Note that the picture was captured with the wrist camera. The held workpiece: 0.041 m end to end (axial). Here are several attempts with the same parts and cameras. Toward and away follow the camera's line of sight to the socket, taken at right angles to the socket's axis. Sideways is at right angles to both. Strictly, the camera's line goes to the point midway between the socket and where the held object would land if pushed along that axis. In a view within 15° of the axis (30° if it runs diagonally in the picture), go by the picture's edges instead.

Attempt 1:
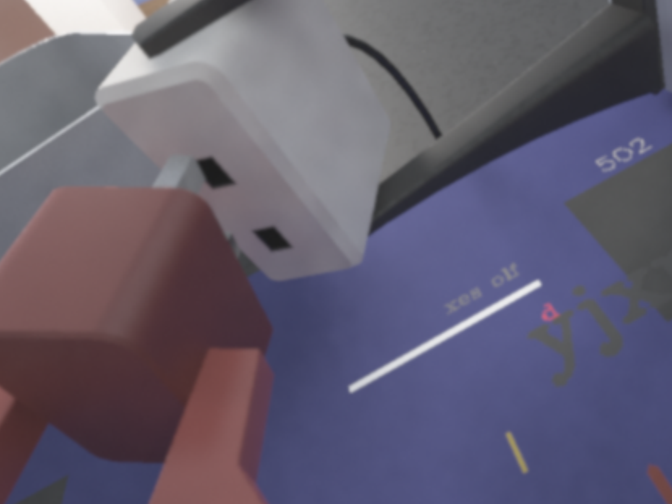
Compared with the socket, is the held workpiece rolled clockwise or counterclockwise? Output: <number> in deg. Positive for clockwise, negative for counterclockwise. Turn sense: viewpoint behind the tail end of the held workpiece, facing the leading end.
17
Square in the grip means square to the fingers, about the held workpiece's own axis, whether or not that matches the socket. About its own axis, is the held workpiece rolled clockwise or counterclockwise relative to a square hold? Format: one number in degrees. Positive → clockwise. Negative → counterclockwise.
0
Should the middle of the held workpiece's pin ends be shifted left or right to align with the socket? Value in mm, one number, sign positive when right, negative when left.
6
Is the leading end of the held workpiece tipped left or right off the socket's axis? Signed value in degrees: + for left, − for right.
0
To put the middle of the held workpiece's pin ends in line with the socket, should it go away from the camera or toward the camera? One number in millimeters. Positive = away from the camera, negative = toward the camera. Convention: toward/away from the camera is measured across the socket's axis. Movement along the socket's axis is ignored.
4

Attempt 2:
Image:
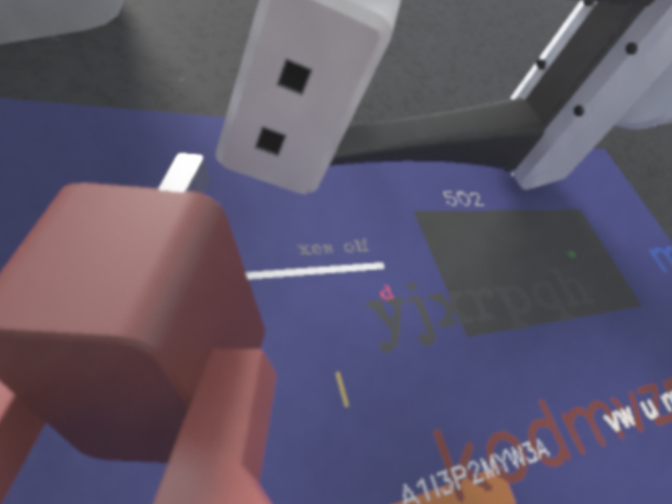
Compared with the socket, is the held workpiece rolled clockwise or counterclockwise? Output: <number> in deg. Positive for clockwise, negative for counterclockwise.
-23
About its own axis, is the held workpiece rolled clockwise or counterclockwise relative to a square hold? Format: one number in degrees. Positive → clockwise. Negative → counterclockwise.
6
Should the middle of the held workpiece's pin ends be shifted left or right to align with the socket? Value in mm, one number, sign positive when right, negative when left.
5
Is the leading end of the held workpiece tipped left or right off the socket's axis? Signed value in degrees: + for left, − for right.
0
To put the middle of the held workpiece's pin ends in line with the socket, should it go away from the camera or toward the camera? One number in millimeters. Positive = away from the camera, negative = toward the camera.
-4

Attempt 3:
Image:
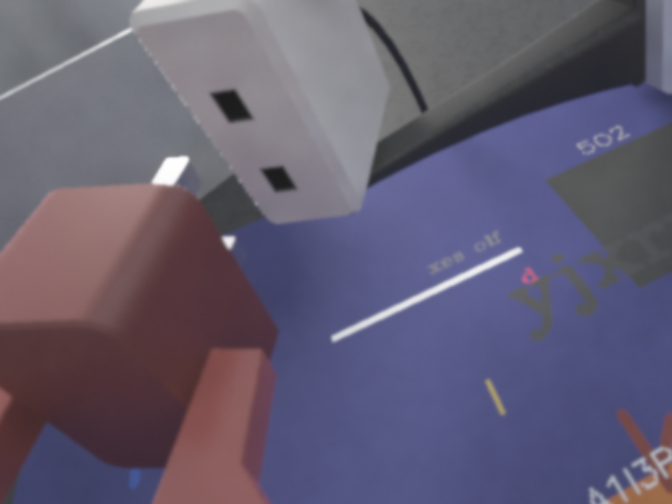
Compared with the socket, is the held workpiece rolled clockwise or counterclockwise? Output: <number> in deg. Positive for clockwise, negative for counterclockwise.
6
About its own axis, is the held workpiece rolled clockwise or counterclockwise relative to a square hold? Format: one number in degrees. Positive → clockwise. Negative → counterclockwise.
-5
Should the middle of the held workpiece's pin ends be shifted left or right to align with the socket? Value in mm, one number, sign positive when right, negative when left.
3
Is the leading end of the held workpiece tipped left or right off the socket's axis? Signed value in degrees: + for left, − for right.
-1
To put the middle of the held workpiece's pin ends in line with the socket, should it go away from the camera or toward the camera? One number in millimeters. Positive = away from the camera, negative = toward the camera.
-2

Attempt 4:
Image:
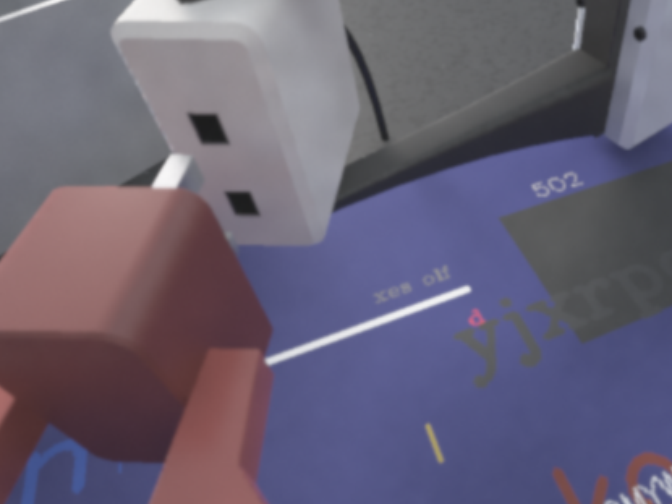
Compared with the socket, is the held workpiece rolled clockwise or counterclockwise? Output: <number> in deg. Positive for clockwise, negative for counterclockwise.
0
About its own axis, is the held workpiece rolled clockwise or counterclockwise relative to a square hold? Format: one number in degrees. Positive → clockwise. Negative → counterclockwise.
0
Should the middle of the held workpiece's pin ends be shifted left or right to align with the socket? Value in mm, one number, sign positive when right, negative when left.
0
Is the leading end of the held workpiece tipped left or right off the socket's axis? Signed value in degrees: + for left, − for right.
0
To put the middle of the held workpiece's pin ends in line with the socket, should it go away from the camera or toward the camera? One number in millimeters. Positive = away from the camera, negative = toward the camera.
0

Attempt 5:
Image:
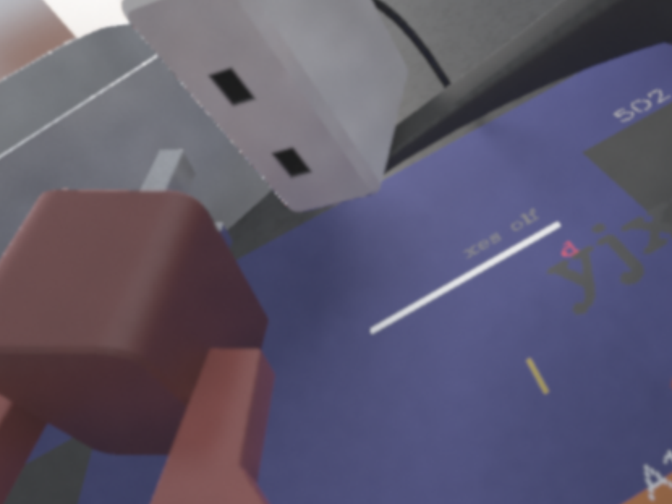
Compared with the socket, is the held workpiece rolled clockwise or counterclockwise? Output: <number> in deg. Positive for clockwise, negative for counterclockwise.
22
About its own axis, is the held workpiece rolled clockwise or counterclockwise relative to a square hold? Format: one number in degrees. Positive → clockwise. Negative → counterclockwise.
2
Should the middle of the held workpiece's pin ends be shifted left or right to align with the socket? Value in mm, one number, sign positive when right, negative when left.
4
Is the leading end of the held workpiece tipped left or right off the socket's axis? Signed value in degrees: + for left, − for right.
6
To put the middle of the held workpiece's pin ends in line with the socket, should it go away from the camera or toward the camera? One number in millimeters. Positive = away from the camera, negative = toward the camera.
-5
